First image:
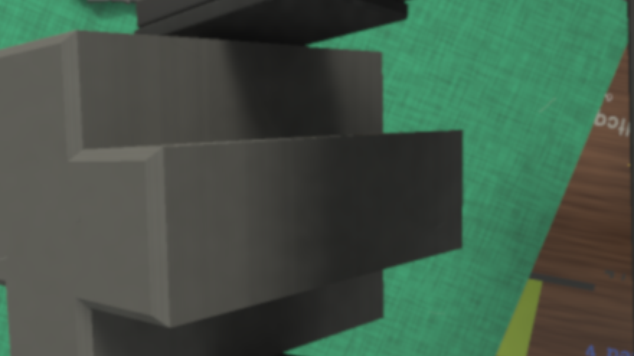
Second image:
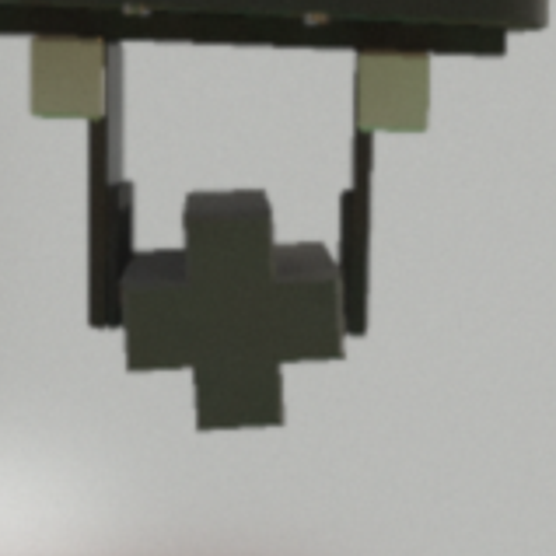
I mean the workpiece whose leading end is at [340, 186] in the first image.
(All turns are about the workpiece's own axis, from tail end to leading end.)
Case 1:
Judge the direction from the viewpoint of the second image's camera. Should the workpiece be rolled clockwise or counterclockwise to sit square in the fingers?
clockwise
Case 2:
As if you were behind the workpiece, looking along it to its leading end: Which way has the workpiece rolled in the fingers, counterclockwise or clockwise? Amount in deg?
clockwise, 4°
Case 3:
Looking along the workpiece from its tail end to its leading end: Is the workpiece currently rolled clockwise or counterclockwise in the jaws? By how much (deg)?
clockwise, 4°
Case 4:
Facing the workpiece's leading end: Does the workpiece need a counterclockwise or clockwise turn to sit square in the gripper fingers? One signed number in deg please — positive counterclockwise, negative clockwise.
-4
